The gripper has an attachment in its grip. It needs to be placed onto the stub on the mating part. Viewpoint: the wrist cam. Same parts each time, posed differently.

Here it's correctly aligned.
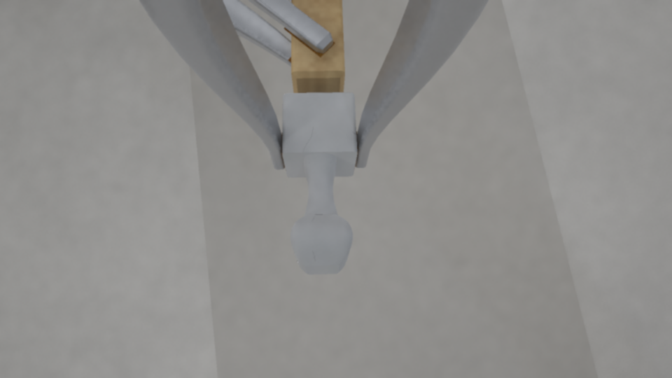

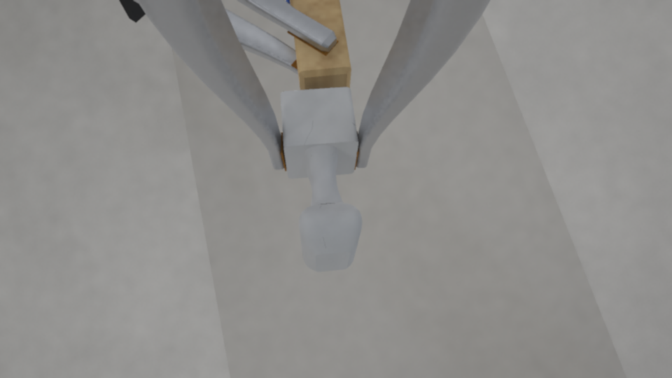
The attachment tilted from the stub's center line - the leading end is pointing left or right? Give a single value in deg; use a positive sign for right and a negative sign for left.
+1

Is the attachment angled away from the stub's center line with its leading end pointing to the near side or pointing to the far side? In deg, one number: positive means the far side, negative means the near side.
+2

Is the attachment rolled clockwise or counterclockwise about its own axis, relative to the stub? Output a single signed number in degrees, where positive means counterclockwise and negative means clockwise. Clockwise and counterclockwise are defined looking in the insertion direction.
-1

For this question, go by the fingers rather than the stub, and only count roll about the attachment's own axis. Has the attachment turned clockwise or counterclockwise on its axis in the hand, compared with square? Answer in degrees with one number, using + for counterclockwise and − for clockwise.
-1

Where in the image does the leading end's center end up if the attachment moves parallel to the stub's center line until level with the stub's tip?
(313, 89)

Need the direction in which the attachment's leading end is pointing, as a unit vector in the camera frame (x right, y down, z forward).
[-0.11, -0.91, 0.40]

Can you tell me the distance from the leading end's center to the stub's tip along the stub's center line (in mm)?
7.9

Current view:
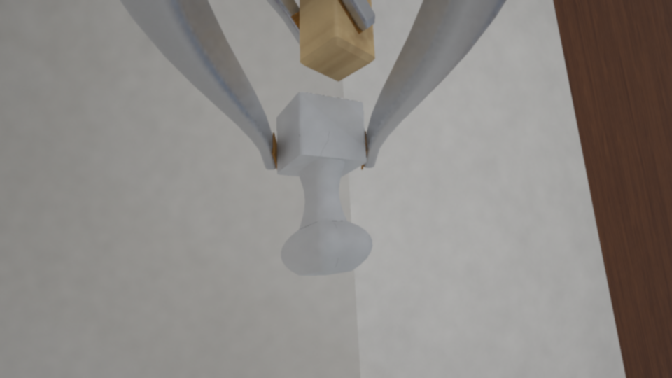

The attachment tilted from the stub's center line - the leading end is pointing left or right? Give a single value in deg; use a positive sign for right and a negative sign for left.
-1

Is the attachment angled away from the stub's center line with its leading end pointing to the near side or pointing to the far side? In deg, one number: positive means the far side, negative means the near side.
-4

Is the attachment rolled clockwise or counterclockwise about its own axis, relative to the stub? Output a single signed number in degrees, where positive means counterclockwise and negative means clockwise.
+18

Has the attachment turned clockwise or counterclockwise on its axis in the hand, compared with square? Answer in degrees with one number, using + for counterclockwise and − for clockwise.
-24

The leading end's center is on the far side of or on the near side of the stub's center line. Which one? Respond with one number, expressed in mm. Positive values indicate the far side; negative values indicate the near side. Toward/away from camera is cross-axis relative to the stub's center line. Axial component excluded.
+13.7

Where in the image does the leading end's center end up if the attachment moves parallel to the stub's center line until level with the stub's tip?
(318, 87)

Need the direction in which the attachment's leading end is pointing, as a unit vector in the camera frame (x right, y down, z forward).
[-0.04, -0.97, 0.24]

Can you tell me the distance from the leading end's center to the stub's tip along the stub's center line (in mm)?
9.0

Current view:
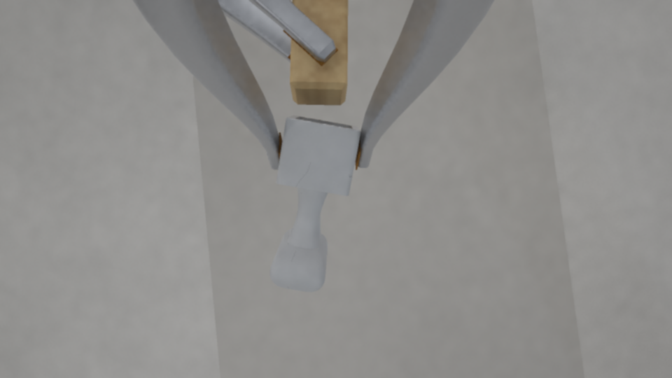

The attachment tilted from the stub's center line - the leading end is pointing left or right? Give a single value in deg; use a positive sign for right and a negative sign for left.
+9

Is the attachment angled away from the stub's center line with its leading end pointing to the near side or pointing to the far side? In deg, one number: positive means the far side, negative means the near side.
-20

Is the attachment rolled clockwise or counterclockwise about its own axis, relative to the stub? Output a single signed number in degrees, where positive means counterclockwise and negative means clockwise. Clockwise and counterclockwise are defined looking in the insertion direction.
0

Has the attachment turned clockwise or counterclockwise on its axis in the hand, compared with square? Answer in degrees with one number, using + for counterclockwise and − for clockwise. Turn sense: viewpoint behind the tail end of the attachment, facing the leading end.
+3

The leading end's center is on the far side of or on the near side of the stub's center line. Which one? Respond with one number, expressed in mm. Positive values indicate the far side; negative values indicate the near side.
+1.2

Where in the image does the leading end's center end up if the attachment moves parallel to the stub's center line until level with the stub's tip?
(325, 98)

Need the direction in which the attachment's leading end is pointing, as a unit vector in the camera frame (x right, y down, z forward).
[0.17, -0.97, -0.19]

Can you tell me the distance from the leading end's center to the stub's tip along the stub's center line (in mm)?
8.1

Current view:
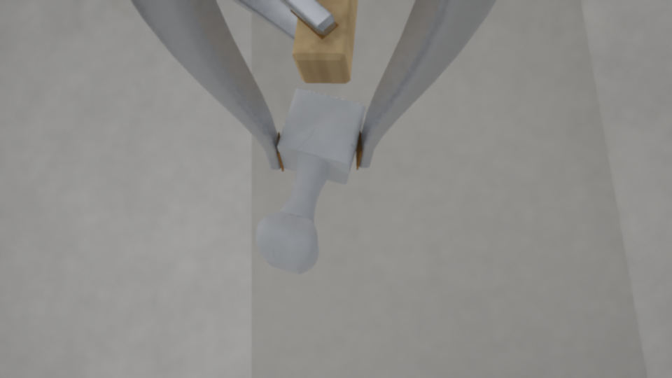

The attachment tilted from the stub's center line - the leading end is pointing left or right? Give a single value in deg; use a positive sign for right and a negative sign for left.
+10

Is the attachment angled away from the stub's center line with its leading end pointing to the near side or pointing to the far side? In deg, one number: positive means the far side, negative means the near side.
-2

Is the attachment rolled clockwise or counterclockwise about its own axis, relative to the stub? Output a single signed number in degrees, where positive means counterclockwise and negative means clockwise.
-9

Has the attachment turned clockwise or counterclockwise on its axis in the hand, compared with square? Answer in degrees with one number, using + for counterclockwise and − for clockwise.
0

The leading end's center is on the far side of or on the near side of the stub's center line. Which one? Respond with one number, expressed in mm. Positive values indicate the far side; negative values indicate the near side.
+2.3

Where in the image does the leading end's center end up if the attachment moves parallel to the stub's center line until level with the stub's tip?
(334, 77)

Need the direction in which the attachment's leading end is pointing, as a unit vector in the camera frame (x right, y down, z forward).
[0.26, -0.93, 0.26]

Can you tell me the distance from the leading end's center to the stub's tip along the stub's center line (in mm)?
13.3

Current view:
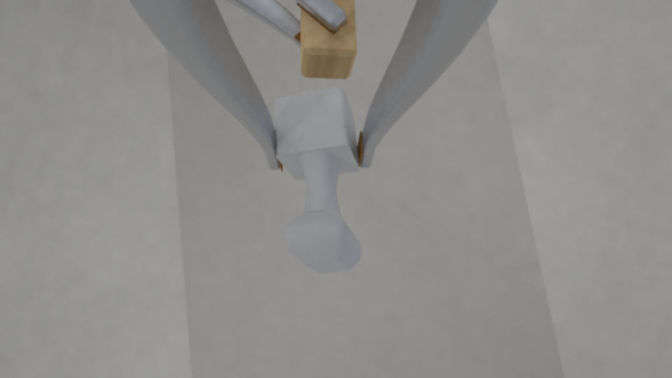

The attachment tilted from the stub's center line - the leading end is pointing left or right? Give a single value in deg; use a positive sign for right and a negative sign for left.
-3

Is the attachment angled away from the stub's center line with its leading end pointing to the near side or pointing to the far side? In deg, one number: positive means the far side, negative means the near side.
+3

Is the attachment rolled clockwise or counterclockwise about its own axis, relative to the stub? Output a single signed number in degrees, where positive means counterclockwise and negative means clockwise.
+19

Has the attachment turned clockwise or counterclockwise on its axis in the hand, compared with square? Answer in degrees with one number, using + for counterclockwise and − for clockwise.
+13

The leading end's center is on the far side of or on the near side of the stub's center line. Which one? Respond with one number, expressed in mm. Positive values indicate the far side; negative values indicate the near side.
+3.0

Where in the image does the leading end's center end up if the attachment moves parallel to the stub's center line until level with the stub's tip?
(315, 72)

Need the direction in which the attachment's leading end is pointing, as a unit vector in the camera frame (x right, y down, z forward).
[-0.08, -0.94, 0.34]

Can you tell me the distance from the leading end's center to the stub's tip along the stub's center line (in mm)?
14.4

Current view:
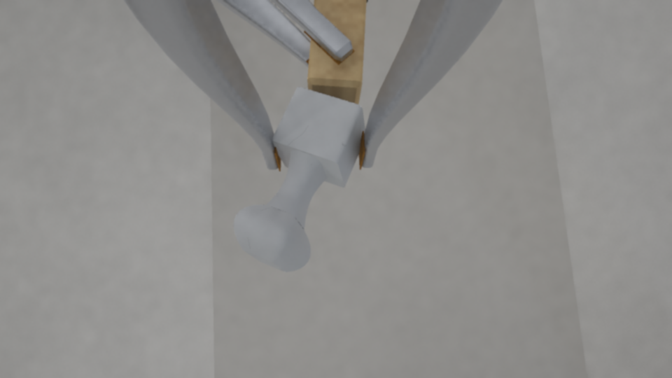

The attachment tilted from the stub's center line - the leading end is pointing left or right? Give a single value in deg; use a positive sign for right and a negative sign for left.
+19

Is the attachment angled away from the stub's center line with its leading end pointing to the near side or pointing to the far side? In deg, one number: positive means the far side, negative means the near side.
+1

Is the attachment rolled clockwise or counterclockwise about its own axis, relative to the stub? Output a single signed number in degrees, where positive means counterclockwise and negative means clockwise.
+9

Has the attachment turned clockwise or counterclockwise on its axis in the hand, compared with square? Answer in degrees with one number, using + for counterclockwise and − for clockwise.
+9

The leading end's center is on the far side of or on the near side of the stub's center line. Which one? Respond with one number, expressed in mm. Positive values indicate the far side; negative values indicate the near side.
+1.7

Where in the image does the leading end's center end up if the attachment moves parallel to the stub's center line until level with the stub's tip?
(334, 98)

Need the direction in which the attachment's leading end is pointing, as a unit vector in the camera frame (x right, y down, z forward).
[0.38, -0.89, 0.27]

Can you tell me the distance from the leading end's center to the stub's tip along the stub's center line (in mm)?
5.4

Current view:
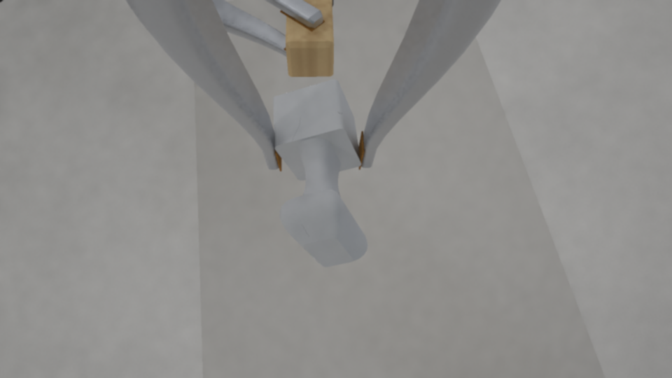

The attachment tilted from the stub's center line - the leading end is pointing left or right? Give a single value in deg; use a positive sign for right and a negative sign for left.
-4

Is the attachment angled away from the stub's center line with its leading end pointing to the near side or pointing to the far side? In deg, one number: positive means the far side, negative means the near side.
-1

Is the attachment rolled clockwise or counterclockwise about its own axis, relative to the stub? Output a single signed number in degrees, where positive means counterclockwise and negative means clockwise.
+18

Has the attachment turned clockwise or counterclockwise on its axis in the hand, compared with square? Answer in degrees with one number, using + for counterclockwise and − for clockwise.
+18

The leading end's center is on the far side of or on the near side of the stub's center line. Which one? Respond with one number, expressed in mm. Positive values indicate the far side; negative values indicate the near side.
-1.8

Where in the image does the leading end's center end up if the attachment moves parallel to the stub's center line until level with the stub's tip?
(314, 59)

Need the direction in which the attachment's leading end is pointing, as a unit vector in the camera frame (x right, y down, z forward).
[-0.10, -0.86, 0.50]

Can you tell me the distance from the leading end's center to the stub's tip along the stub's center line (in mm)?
24.6
